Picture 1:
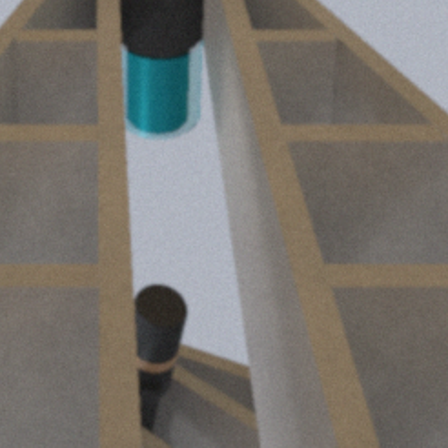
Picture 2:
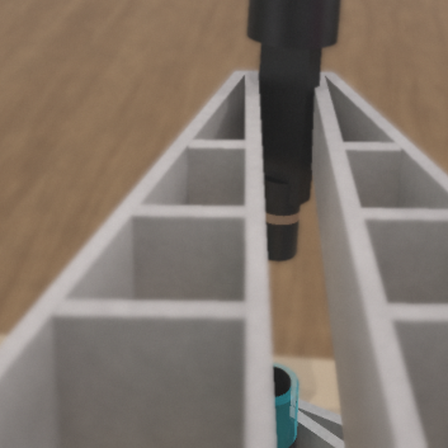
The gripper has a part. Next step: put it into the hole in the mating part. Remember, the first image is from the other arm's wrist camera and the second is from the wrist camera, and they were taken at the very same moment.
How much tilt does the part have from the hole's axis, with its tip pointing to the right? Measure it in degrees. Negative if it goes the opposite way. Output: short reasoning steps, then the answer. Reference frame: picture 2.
Tip at (275, 251)
30 mm back along its center line: (290, 52)
If it were straight, that would be at (282, 63)
The difference has a component of 8.5 px to the right
At about 7.31 px/mm, that's 8.5 / 7.31 = 1.2 mm
Its rear end leans asin(1.2 / 30) = 2° that way, so its tip points to the left
Final answer: -2
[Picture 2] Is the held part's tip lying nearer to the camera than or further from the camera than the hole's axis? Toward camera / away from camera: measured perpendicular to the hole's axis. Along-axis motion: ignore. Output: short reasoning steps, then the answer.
Picture 2: tip at (275, 251), hole at (270, 381)
Picture 1: tip at (161, 305), hole at (157, 114)
Let g be the gap along the axis, d the offset away from picture 2's camera, and s the offset to the right in picture 2
s ≈ 0.2 mm
In picture 2 it looks 17.2 mm out along the axis: 0.72 g + 0.69 d = 17.2
In picture 1 it looks 20.6 mm out along the axis: 0.8 g - 0.35 d + 0.48 s = 20.6
Solving: g = 25.1 mm, d = -1.2 mm
Final answer: Nearer
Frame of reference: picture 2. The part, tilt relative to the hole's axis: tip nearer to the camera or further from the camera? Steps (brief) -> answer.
If it were straight, the part would be seen about 54° from end-on
It's seen about 63° from end-on
Its rear end leans 63 - 54 = 9° further from the camera, so its tip points nearer to the camera
Final answer: Nearer
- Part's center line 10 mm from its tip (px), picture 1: (146, 366)
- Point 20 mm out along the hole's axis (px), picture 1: (154, 263)
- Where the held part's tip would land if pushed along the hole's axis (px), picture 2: (271, 387)
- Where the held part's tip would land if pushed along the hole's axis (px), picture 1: (165, 120)
